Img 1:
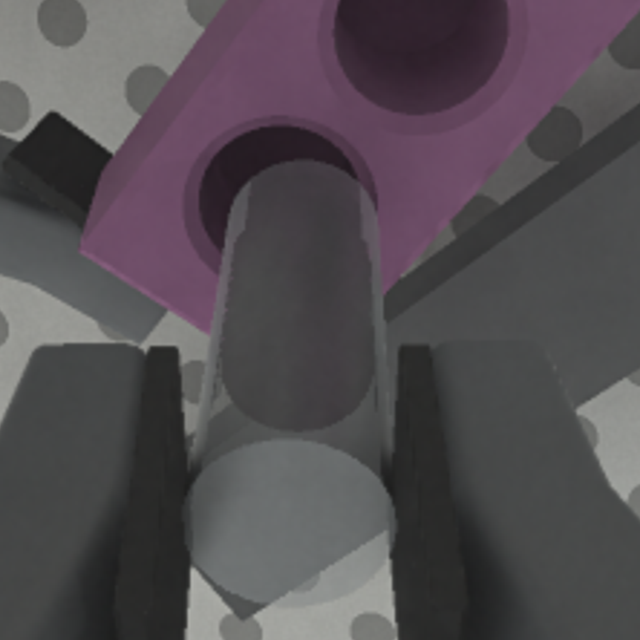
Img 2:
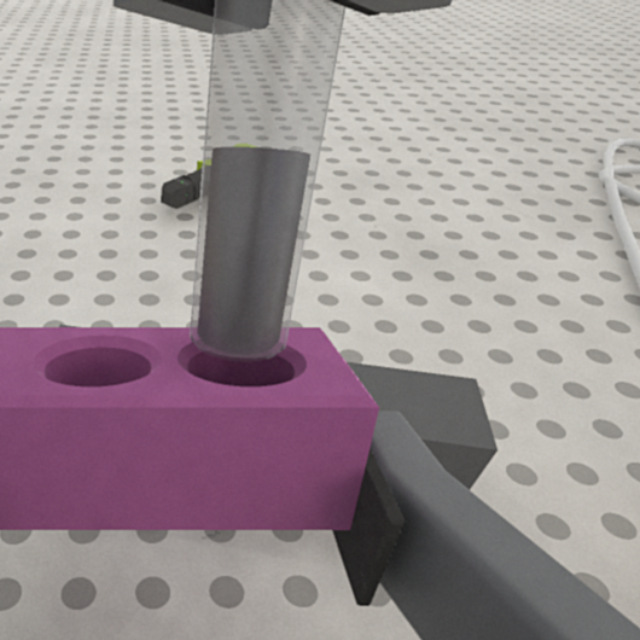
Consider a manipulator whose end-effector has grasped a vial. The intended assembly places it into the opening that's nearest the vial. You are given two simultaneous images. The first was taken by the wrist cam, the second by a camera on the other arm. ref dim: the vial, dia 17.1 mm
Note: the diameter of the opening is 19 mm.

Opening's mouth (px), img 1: (280, 209)
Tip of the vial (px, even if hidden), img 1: (303, 226)
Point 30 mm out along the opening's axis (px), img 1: (279, 338)
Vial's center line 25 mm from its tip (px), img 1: (297, 338)
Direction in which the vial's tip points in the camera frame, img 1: [0.03, -0.55, 0.83]
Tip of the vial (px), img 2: (236, 343)
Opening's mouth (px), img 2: (241, 358)
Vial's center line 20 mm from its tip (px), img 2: (251, 225)
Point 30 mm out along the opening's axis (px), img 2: (257, 169)
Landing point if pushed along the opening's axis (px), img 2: (236, 352)
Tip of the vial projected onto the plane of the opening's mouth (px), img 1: (303, 220)
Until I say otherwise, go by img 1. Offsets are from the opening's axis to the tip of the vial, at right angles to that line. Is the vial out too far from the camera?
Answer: Yes
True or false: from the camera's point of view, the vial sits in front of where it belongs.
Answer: False
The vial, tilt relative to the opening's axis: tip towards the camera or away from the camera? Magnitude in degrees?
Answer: 1° towards
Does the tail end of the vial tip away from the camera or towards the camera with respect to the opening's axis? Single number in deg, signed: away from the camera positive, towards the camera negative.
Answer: 1
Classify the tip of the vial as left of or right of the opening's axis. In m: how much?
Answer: 0.003 m right
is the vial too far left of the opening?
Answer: no
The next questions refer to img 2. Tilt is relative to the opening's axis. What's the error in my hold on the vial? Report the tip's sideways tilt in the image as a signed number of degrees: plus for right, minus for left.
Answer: -2°
